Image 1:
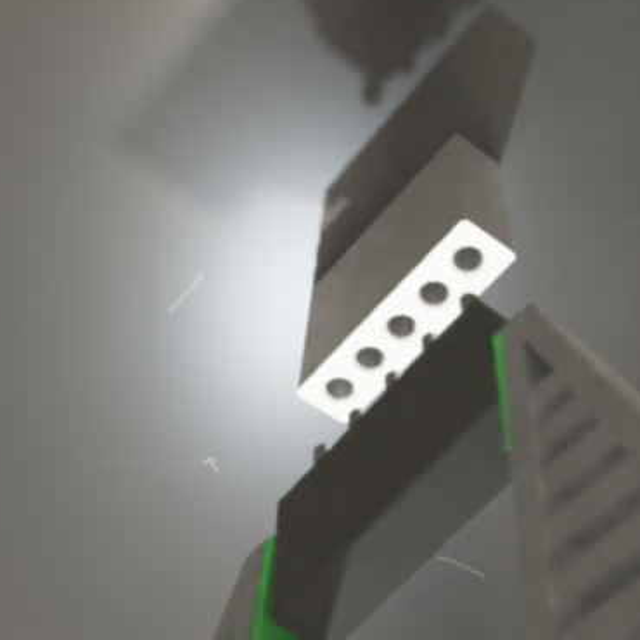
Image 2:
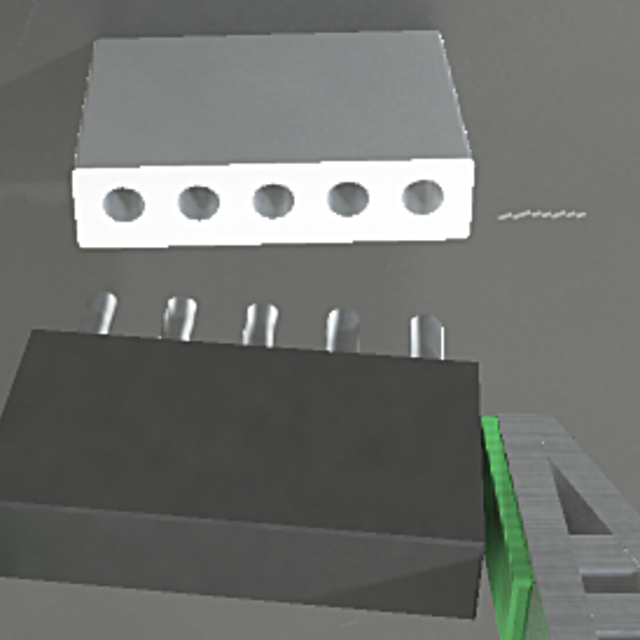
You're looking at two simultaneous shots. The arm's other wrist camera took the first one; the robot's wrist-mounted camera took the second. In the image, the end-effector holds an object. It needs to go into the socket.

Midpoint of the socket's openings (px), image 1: [401, 328]
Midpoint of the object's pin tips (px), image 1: [394, 379]
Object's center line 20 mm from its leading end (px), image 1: [403, 470]
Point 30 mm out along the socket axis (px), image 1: [400, 466]
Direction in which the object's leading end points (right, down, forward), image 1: [-0.07, -0.43, 0.90]
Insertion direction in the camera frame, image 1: [0.00, -0.51, 0.86]
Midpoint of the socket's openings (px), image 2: [273, 204]
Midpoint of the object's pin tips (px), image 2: [262, 315]
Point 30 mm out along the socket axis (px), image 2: [281, 397]
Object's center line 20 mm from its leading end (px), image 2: [239, 462]
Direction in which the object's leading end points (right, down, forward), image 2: [0.11, -0.52, 0.84]
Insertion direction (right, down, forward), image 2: [-0.01, -0.52, 0.85]
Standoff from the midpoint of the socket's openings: 15.5 mm
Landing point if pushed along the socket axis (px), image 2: [259, 223]
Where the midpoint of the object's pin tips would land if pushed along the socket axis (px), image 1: [394, 314]

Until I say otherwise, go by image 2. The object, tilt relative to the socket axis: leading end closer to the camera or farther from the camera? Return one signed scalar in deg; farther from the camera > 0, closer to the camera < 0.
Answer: 0

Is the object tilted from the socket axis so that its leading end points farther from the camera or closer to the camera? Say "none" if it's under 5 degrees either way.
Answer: none

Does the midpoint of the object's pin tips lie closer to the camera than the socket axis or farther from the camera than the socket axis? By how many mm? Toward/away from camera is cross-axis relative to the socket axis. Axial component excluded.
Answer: 2.4 mm farther

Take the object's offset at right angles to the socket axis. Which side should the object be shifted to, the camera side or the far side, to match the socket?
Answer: The camera side, 2.4 mm.

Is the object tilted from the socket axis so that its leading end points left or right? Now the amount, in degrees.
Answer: 7 degrees right

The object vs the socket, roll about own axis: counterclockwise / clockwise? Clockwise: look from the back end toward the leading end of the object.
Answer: Clockwise

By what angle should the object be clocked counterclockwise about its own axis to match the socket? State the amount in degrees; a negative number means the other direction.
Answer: 2

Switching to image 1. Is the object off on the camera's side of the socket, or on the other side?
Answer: the camera's side

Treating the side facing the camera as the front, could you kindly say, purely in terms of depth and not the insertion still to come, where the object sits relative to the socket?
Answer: In front of it
